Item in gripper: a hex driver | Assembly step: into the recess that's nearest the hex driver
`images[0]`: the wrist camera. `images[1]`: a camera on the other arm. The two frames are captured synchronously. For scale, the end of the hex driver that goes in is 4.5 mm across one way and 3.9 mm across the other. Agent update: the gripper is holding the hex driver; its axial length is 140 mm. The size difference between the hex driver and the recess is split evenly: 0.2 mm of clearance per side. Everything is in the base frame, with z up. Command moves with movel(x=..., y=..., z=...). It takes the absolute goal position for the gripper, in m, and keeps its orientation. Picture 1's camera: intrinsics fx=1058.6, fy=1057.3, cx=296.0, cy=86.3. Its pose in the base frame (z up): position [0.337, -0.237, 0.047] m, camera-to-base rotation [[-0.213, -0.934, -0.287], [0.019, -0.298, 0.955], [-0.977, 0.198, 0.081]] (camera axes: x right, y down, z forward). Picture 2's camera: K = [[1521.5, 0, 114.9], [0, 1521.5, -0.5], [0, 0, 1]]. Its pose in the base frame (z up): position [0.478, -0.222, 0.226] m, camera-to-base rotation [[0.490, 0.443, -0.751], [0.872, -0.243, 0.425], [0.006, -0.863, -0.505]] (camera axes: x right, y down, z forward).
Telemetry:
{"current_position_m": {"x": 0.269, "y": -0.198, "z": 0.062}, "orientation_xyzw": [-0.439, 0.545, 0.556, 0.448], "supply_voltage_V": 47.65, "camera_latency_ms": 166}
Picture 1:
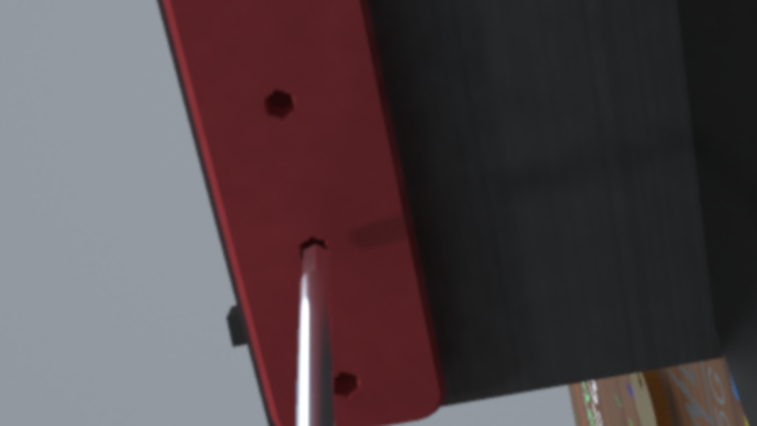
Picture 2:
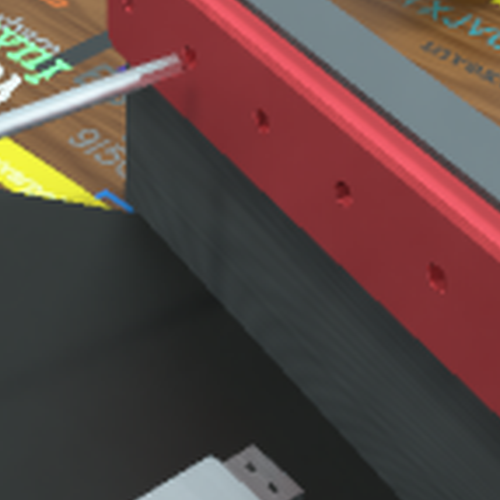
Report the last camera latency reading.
166 ms
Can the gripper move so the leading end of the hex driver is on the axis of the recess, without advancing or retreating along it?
movel(x=0.269, y=-0.198, z=0.062)
